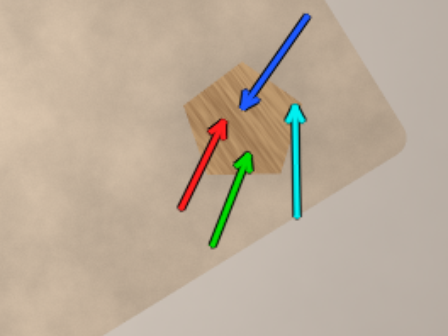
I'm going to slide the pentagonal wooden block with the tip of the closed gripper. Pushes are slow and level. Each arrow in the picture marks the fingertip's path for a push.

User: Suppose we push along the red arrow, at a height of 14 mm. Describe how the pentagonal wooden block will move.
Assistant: It slides, and turns clockwise by about 15° (seen from above).

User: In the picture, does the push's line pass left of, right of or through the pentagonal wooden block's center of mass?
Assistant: Left of it

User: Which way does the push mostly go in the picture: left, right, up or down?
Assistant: up
